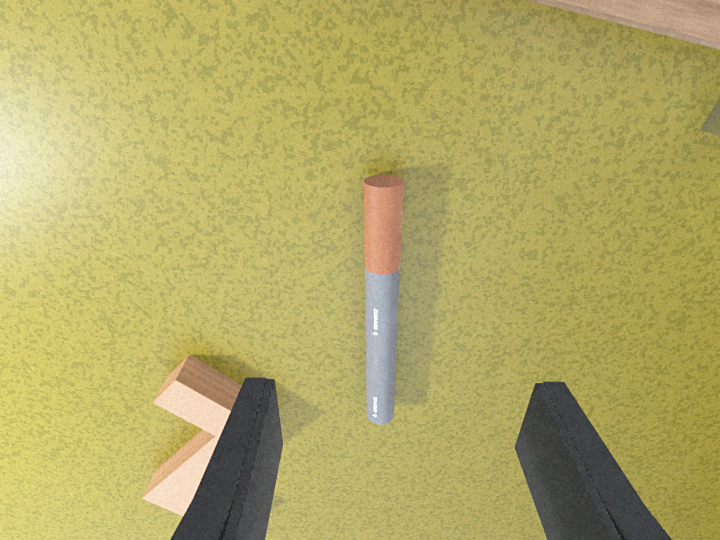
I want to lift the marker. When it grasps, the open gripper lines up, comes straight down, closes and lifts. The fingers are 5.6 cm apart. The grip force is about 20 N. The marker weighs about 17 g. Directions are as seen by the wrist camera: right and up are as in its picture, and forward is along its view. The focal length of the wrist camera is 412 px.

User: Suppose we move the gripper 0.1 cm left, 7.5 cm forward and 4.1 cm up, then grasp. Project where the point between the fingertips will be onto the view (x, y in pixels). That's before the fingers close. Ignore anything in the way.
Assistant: (381, 250)

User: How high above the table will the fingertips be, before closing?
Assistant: 2.2 cm

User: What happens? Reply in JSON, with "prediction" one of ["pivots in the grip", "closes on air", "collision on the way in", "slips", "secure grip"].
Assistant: {"prediction": "closes on air"}

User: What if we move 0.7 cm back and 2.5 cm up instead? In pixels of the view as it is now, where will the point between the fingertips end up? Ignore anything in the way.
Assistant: (404, 310)

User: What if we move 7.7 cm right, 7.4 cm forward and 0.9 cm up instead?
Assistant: (570, 329)

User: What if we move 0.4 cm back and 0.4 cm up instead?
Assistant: (403, 400)

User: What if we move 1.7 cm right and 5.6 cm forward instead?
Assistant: (433, 360)

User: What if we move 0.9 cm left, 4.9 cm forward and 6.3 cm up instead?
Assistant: (361, 183)

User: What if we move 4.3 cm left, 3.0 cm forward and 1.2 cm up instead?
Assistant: (250, 338)

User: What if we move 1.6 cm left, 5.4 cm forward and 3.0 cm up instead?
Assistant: (343, 279)

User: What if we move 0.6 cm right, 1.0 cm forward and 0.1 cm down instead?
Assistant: (420, 403)
